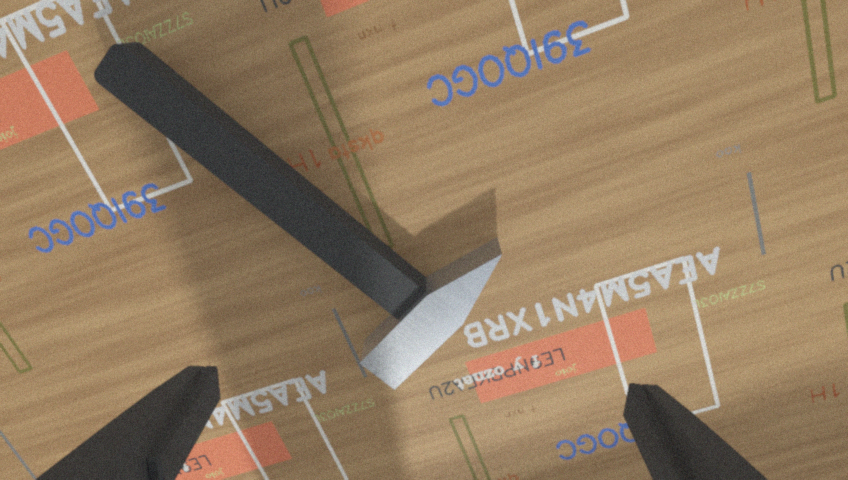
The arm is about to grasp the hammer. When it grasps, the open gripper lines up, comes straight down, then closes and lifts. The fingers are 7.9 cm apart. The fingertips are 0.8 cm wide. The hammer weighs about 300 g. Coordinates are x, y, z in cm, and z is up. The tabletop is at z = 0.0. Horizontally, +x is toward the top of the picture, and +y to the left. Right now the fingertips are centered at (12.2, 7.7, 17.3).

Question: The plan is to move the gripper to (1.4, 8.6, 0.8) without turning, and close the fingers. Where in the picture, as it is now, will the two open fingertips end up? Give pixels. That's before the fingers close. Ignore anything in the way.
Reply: (335, 374) and (487, 380)

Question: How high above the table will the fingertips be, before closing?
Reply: 0.8 cm

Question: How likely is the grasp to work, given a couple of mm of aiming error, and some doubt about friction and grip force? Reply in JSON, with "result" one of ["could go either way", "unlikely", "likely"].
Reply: {"result": "unlikely"}

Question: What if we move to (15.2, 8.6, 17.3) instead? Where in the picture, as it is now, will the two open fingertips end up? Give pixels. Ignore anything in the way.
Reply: (148, 237) and (593, 255)

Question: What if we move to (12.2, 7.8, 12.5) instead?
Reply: (273, 279) and (566, 291)

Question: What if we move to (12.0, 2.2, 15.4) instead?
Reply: (492, 344) and (844, 358)

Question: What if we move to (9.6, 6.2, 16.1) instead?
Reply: (316, 447) and (661, 462)

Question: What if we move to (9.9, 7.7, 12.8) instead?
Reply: (285, 358) and (567, 370)

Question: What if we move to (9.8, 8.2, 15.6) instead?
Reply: (233, 426) and (568, 440)

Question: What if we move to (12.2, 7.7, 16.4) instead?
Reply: (233, 358) and (613, 374)

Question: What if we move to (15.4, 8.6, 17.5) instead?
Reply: (137, 234) and (595, 252)
